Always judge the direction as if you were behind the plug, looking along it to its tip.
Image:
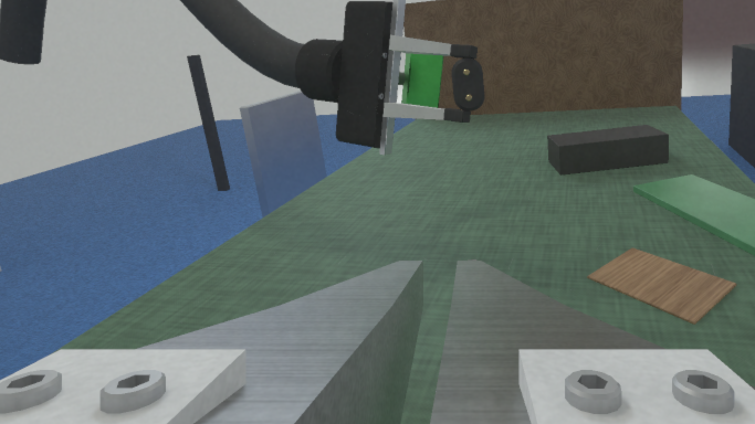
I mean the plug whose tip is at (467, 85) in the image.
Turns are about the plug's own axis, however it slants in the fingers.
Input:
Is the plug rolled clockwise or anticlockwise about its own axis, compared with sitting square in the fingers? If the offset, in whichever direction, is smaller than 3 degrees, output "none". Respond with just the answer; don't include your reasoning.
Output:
Clockwise
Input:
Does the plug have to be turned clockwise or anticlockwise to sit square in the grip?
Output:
Anticlockwise
